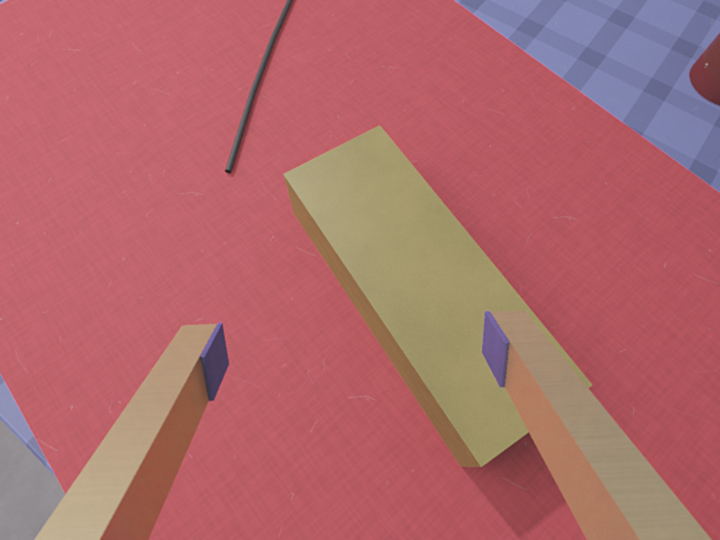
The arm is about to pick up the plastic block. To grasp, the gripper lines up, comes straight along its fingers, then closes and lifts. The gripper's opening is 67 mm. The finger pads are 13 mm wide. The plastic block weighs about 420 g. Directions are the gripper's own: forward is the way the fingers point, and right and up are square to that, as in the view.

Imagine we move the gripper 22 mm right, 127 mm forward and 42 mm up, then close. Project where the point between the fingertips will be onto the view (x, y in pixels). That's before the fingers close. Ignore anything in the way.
(392, 127)

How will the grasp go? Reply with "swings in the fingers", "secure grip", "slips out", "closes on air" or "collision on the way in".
closes on air
